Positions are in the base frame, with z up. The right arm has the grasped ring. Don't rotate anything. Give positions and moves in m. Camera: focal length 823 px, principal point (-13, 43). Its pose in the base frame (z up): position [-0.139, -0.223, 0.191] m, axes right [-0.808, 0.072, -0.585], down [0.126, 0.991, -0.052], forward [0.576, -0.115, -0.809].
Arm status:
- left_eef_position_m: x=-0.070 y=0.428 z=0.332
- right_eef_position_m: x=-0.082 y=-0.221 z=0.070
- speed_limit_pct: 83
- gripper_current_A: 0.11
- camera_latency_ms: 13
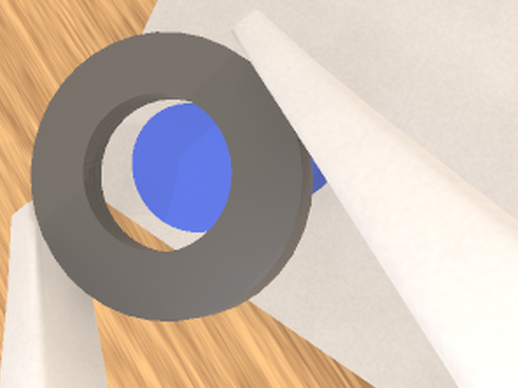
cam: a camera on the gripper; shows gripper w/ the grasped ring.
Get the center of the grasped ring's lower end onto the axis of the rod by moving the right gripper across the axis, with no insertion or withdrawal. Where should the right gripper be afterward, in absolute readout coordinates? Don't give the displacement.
x=-0.080 y=-0.221 z=0.070
